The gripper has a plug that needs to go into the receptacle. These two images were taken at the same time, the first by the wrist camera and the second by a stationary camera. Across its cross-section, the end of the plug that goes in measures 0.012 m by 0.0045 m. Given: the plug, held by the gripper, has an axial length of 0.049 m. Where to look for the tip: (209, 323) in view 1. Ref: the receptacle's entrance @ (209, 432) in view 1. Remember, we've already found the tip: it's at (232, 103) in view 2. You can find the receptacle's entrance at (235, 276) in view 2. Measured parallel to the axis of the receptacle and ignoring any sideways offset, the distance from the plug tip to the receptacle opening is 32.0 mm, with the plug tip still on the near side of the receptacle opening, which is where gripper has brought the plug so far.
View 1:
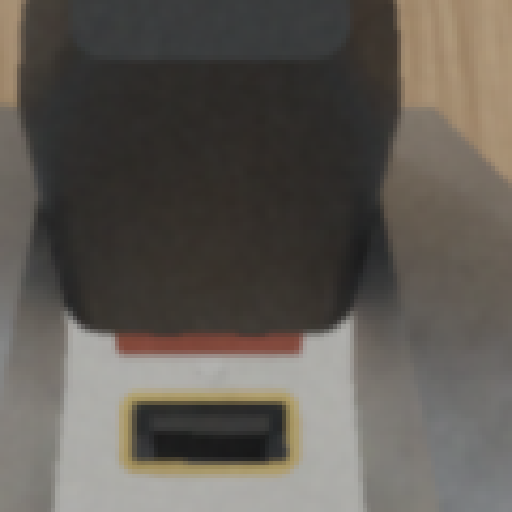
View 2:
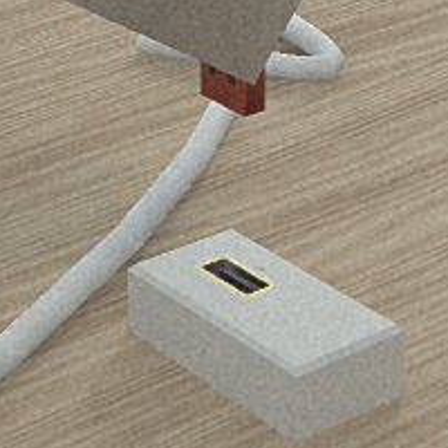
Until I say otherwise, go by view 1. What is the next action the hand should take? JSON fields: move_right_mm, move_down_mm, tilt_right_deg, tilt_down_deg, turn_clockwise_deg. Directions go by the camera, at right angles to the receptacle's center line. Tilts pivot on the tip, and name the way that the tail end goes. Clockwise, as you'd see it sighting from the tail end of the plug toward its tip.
{"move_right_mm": 0.1, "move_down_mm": 0.0, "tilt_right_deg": 0, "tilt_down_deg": 0, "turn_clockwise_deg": 0}
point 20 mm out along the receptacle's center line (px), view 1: (210, 370)
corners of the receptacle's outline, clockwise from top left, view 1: (131, 400), (288, 401), (289, 464), (130, 463)
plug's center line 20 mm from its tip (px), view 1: (209, 223)
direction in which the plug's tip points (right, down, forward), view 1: [-0.01, 0.48, 0.88]
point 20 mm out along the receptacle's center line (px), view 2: (233, 169)
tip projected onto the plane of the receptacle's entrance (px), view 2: (235, 276)
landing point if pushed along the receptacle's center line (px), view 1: (209, 432)
